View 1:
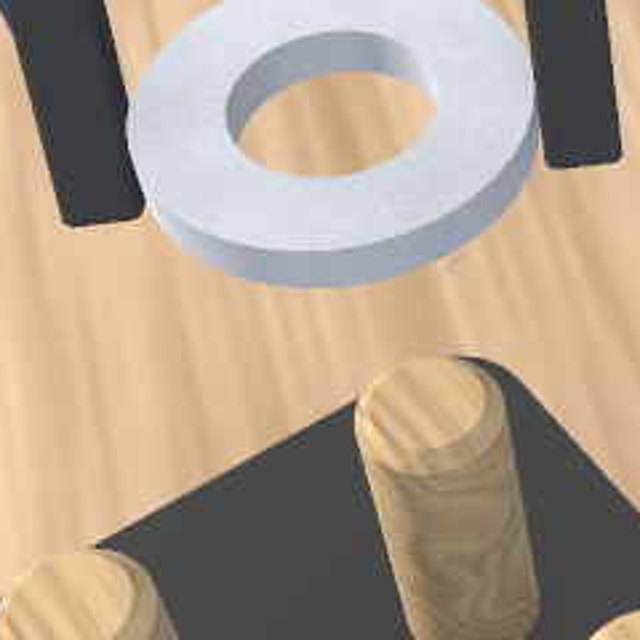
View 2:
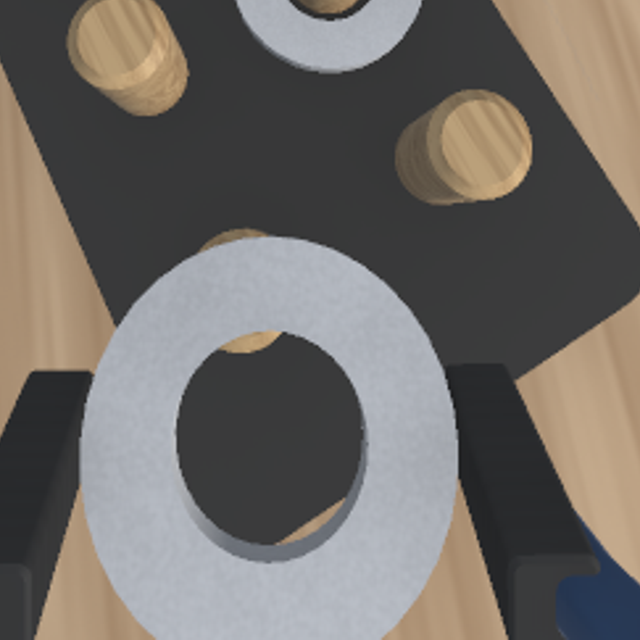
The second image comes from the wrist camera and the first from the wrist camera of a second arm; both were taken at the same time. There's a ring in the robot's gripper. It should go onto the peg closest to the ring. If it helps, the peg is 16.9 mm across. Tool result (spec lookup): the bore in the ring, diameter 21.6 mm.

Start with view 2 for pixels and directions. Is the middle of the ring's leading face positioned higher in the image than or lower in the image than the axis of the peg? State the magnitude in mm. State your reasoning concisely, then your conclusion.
Leading end at (269, 431), peg at (240, 290)
Gap along the axis ≈ 28.4 mm
Pushed straight on, it lands at (269, 389)
Its miss has a component of 98.9 px down in the image
Scale that way ≈ 7.7 px/mm
Offset = 98.9 / 7.7 = 12.8 mm
=> 12.8 mm lower
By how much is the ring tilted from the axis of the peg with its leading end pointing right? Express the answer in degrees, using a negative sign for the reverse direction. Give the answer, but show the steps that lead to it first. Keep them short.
Leading end at (269, 431)
10 mm back along its center line: (269, 451)
If it were straight, that would be at (269, 451)
The difference has a component of 0.0 px right
At about 9.54 px/mm, that's 0.0 / 9.54 = 0.0 mm
Its tail end leans asin(0.0 / 10) = 0° that way
=> 0
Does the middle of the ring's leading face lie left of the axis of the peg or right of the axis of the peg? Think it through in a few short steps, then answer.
Leading end at (269, 431), peg at (240, 290)
Gap along the axis ≈ 28.4 mm
Pushed straight on, it lands at (269, 389)
Its miss has a component of 29.1 px right
Scale that way ≈ 6.81 px/mm
Offset = 29.1 / 6.81 = 4.3 mm
=> Right
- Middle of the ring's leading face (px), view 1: (341, 142)
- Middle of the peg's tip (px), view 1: (427, 403)
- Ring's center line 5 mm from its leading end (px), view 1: (333, 106)
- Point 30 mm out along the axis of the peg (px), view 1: (384, 215)
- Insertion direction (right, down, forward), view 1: [0.01, 0.60, 0.80]
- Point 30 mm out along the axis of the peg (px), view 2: (233, 307)
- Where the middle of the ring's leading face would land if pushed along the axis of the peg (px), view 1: (384, 321)
